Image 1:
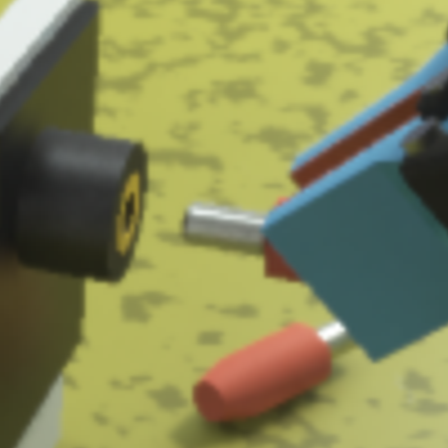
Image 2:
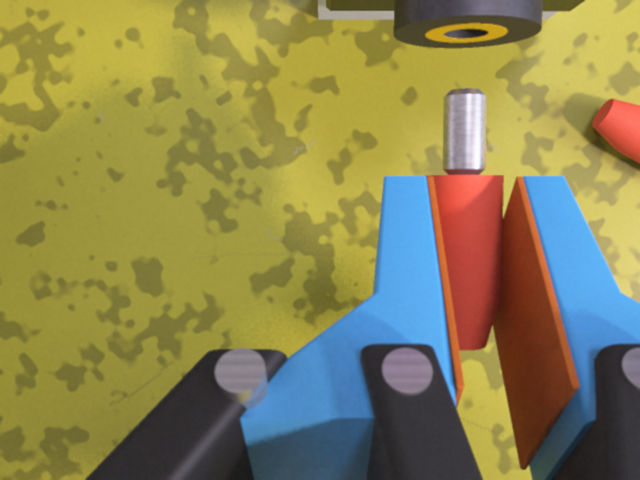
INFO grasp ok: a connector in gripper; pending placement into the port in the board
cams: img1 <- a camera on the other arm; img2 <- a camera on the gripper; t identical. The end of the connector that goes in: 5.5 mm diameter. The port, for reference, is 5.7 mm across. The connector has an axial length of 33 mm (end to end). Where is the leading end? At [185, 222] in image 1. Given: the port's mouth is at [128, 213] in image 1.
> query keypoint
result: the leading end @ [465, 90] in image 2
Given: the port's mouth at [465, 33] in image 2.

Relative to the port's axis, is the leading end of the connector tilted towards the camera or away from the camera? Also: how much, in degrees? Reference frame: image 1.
Towards, 0.1°
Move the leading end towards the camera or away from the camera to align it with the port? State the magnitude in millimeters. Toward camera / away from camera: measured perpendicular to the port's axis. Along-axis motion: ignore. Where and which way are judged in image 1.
0.0 mm
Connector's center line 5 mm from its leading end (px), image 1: [224, 228]
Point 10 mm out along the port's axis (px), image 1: [206, 226]
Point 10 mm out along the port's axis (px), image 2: [464, 111]
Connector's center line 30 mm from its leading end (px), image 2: [461, 318]
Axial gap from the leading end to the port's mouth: 7.3 mm
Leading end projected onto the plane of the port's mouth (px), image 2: [466, 33]
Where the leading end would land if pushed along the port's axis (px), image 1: [128, 212]
